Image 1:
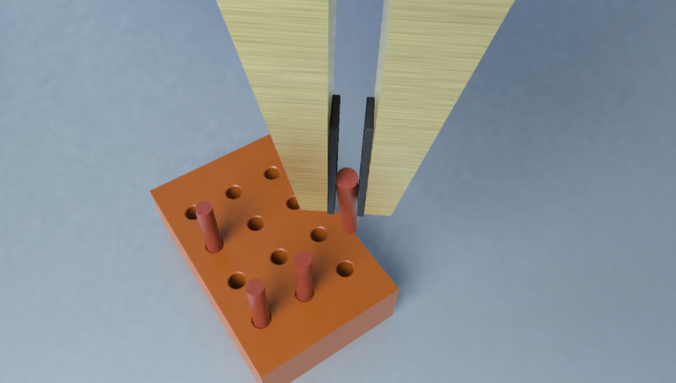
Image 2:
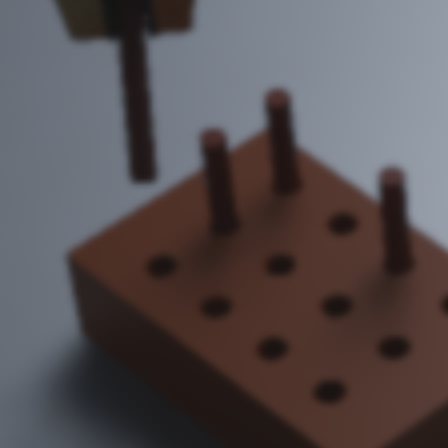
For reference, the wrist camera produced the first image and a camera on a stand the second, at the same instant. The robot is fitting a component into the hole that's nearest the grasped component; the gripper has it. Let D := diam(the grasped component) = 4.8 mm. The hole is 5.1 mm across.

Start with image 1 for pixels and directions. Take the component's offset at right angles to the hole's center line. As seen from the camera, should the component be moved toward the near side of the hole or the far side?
near

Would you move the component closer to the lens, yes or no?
Yes

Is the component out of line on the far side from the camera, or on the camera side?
On the far side from the camera, 1.8 mm.

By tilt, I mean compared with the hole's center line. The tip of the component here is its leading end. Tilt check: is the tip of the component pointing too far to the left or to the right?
right

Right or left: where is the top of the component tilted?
left

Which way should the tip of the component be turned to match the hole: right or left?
Left

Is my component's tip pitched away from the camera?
Yes.
